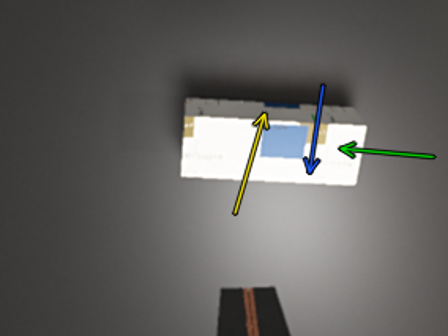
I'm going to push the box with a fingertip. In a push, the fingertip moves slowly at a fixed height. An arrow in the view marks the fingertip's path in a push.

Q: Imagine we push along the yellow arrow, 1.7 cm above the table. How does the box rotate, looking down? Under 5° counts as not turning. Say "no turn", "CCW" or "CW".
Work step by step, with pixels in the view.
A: The push goes from (235, 213) to (264, 114).
In the view, it goes mostly up.
The center of mass is at (269, 141). Projected to the push's height, it's at (270, 145).
The push's line passes left of the center of mass.
Pushing up, left of the center of mass, turns it clockwise.
Answer: CW
